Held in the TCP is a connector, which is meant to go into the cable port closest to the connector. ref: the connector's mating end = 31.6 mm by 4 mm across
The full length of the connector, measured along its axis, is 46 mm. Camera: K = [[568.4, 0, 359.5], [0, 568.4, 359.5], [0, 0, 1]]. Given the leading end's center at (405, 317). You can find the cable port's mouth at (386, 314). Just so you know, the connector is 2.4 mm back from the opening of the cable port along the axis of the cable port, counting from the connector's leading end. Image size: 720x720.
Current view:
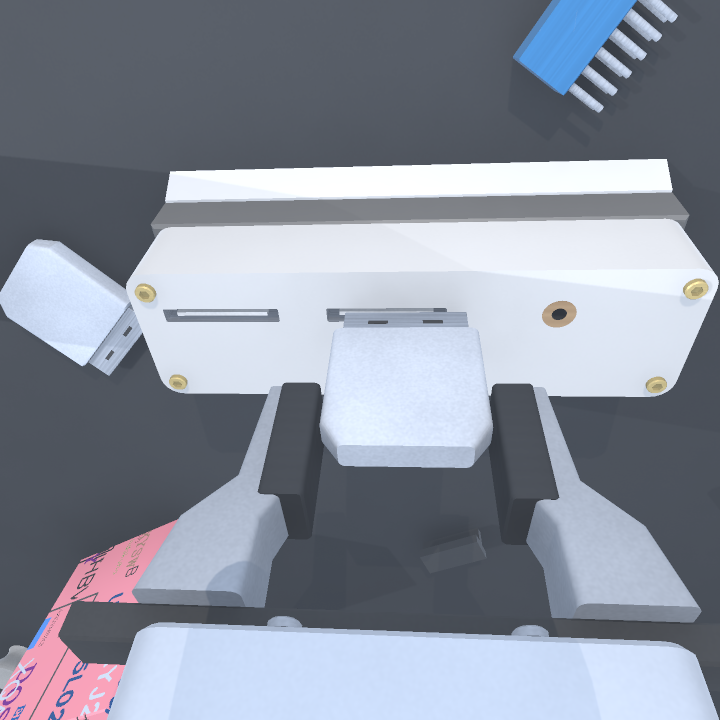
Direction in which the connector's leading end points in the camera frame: [0.06, -0.66, 0.74]
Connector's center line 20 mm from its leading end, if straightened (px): (404, 369)
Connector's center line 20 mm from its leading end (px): (405, 369)
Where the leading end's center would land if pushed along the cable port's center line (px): (405, 312)

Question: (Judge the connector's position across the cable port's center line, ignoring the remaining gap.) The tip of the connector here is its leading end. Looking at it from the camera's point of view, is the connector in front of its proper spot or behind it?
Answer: front
